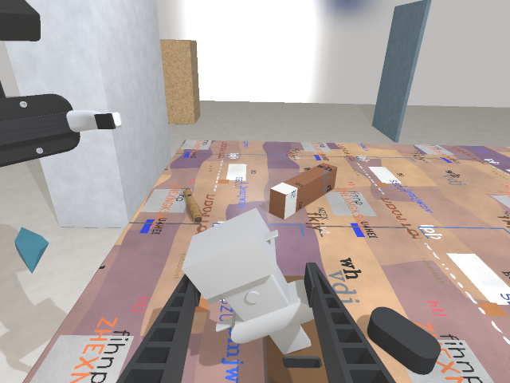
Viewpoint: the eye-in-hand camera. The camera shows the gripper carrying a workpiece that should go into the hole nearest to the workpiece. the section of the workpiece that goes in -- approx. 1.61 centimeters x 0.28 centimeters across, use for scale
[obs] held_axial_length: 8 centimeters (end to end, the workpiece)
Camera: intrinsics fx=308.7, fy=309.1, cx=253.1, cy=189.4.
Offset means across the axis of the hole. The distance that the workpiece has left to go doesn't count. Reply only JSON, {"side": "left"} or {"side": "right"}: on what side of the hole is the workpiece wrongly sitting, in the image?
{"side": "left"}
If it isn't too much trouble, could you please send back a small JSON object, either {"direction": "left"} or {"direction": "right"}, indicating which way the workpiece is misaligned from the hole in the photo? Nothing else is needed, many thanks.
{"direction": "left"}
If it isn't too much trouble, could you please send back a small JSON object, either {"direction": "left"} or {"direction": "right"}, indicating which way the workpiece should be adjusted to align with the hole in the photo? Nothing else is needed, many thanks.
{"direction": "right"}
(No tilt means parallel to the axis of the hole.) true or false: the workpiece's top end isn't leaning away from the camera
true
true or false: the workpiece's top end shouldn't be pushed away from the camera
false
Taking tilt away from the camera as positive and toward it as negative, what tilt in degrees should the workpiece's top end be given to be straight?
+8°
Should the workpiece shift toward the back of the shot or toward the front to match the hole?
Toward the front
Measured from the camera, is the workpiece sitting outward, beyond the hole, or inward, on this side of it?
Outward
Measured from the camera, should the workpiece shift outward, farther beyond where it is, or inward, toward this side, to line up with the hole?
Inward
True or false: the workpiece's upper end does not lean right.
true
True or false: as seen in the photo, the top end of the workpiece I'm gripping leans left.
True
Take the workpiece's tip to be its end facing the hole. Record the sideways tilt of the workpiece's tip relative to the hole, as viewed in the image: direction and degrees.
Right, 28°
